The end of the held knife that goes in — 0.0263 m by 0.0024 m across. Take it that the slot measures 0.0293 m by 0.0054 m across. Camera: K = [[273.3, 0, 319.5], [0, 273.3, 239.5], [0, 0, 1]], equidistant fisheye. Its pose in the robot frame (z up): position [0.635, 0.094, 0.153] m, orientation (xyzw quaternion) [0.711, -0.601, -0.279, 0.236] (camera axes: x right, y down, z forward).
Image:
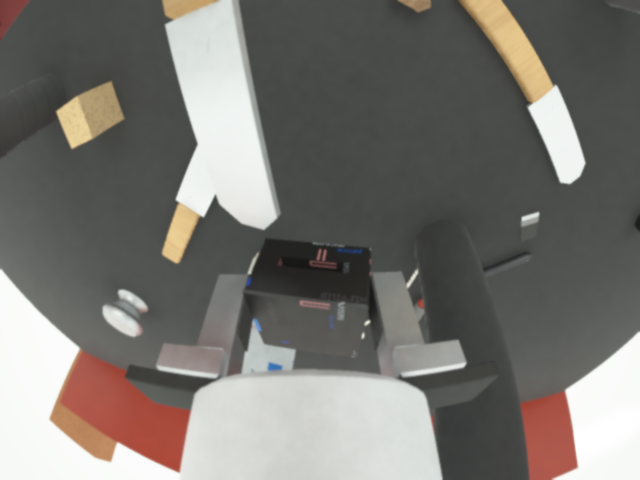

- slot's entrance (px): (313,264)
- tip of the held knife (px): (253,225)
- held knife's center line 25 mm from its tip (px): (235,166)
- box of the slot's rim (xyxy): [277, 256, 350, 273]
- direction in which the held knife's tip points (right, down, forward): [0.09, 0.71, 0.70]
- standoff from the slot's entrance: 19.1 mm
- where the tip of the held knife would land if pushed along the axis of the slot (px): (261,260)
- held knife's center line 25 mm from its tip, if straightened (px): (240,165)
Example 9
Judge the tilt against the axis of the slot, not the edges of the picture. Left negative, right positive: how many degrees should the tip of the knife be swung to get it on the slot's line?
-4°
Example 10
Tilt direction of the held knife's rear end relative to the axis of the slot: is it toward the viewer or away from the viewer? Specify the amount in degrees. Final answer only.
1° toward
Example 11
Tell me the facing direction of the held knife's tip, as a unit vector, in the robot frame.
[-0.98, -0.21, -0.05]
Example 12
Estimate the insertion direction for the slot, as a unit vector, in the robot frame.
[-0.99, -0.15, -0.01]
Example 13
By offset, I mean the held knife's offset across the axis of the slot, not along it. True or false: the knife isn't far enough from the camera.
False
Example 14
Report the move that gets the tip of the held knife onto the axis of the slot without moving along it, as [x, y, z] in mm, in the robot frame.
[3.2, -21.7, 0.0]
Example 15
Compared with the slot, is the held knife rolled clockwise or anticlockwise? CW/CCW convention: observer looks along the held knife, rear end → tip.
clockwise
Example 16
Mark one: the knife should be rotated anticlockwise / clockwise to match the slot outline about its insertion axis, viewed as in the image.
anticlockwise
